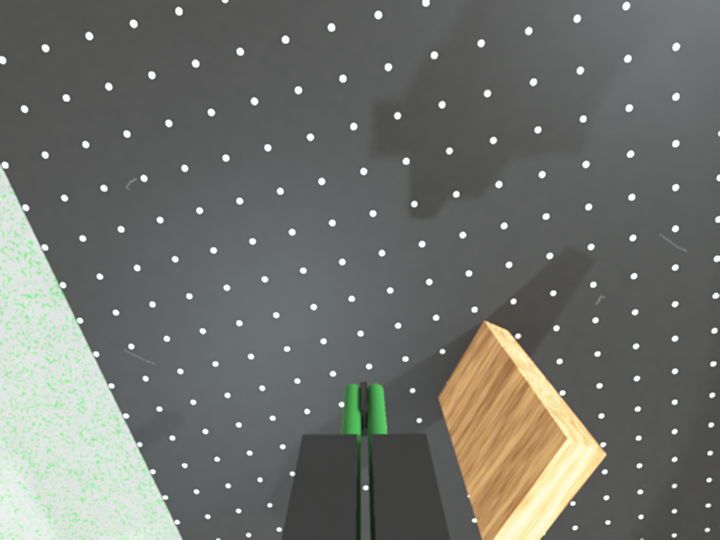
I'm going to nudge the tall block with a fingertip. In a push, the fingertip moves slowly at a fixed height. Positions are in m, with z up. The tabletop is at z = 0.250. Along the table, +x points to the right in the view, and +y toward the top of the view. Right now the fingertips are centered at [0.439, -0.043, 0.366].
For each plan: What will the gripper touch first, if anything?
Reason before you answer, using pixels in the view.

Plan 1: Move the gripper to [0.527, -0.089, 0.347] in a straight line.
Path of the gripper's tip: [363, 394] to [546, 452]
Height above the table: 0.116 m to 0.097 m
After 0.079 m, a finger hits the tall block at [541, 474].
Answer: The tall block
